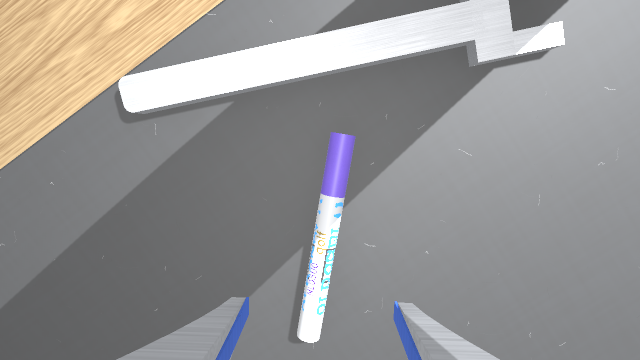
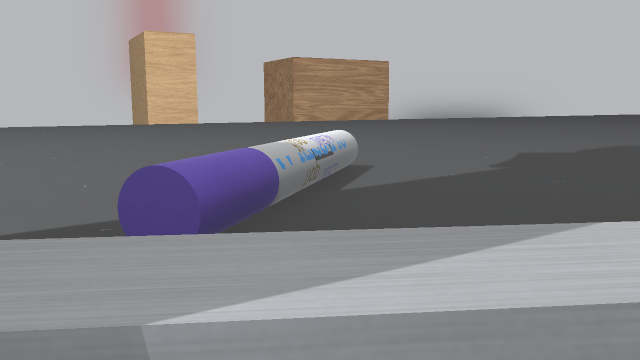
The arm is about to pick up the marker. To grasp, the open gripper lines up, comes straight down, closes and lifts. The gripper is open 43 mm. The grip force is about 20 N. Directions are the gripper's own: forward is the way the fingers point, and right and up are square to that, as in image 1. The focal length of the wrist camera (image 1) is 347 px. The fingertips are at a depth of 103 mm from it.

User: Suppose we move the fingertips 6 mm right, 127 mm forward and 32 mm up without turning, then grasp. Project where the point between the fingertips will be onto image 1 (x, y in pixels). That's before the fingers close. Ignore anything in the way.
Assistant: (334, 165)

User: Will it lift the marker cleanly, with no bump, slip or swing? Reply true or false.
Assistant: true

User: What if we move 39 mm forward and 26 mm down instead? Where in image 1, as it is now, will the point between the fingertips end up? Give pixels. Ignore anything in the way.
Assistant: (320, 321)

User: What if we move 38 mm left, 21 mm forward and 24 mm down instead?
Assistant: (217, 338)

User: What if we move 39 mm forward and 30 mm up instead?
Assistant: (324, 187)

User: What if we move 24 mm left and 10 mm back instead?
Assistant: (233, 322)
